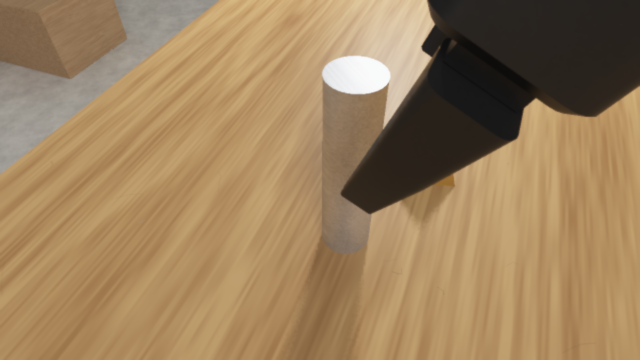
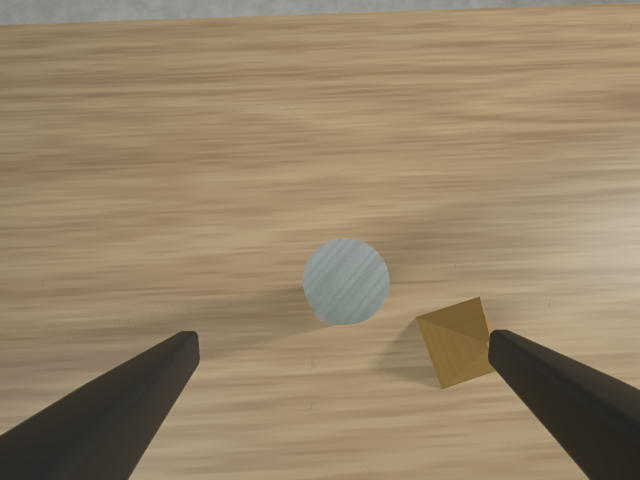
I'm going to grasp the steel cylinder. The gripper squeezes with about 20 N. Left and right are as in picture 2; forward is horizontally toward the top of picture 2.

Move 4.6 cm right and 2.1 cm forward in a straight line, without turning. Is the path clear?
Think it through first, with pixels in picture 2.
Path of the gripper's tip: [344, 346] to [477, 282]
Height above the table: 9.1 cm to 9.1 cm
After 3.9 cm, a finger hits the steel cylinder at [305, 284].
Answer: No.
